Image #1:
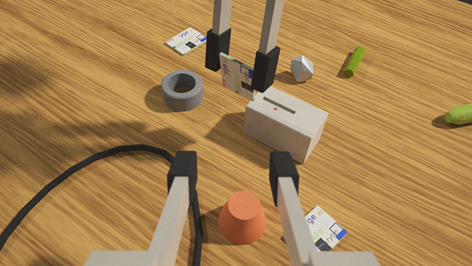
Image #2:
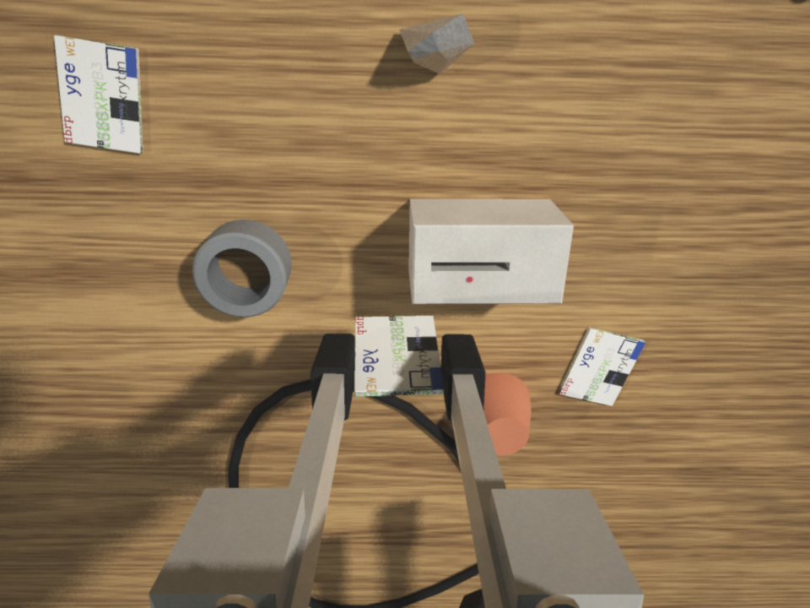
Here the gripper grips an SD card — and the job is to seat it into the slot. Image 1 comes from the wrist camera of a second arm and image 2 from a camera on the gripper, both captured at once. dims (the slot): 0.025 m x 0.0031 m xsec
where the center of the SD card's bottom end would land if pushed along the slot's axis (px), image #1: [238, 102]
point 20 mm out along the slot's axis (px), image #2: [479, 293]
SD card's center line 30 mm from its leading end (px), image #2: [399, 387]
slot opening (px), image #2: [470, 266]
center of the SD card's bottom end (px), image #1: [238, 92]

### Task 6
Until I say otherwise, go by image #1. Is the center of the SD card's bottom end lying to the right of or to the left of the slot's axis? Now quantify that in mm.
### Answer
left, 28 mm
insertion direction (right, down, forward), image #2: [-0.03, -0.45, 0.89]
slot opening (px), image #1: [278, 105]
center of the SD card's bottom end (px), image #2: [394, 318]

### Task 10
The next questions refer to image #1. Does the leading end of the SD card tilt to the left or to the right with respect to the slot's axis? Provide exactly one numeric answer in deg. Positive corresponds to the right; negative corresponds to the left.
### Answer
+3
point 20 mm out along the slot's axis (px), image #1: [282, 83]
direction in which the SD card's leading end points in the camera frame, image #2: [-0.05, -0.61, 0.79]

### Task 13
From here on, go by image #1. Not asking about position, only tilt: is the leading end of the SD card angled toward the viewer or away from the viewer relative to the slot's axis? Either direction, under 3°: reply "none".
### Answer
away

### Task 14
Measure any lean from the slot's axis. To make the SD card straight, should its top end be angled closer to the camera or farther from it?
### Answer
It should be angled farther from the camera.
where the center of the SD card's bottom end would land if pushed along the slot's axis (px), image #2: [394, 305]
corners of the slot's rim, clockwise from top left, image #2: [431, 262], [510, 262], [509, 271], [431, 271]
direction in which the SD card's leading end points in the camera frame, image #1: [0.04, 0.48, 0.87]
